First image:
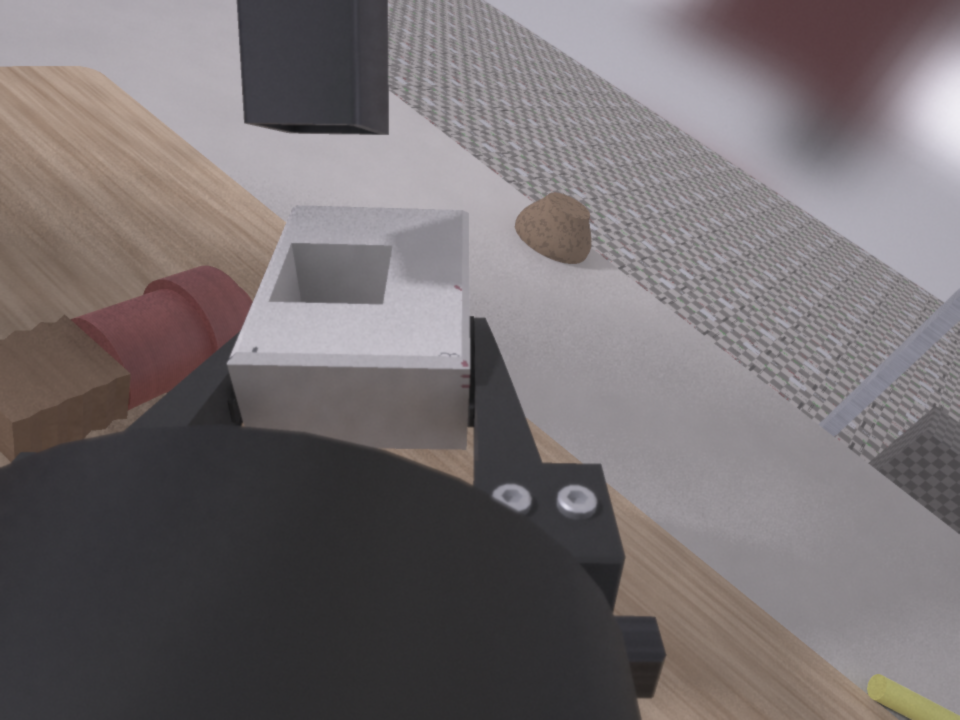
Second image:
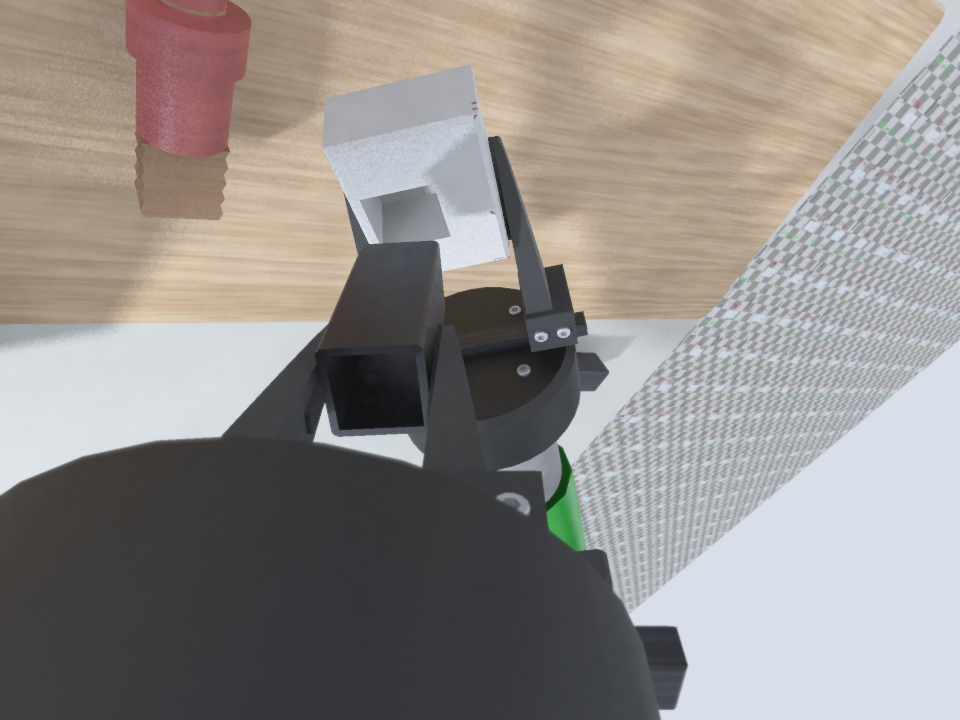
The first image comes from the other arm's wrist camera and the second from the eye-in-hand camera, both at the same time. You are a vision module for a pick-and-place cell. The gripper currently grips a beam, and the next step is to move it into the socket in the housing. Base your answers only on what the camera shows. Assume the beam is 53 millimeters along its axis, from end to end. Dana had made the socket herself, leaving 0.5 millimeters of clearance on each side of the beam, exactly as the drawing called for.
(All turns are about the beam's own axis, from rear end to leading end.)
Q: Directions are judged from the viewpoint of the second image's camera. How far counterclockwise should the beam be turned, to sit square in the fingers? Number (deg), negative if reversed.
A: -4

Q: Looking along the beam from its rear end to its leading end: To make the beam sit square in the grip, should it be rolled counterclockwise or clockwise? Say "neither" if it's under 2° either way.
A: clockwise

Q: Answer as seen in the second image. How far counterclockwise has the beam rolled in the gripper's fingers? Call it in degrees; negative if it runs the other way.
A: 4

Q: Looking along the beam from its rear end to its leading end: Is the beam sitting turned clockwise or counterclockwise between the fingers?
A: counterclockwise
